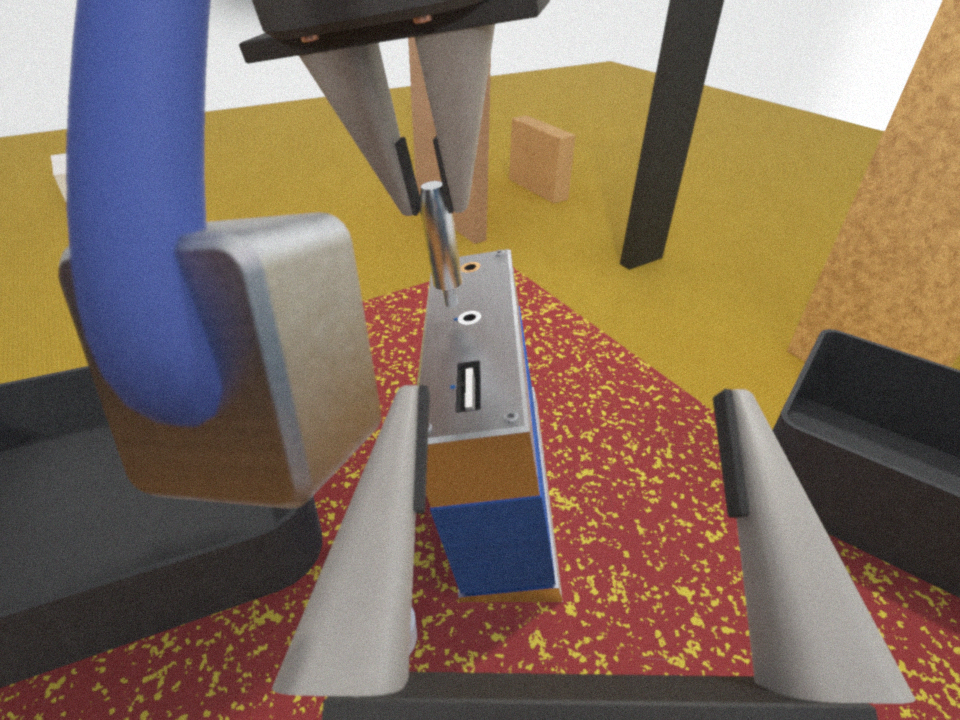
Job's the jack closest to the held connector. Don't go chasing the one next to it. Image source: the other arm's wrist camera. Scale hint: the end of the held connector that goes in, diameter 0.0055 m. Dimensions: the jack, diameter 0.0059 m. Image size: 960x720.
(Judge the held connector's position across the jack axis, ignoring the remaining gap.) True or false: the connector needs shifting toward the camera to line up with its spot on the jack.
True
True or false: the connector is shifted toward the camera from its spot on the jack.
False
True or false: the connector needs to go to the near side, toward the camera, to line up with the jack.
True
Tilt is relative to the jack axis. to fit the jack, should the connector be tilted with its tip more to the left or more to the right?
right
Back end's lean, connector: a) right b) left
a
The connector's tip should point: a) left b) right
b
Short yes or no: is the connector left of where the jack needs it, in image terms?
Yes
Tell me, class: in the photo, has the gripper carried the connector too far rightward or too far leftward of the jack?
It has carried it too far leftward.
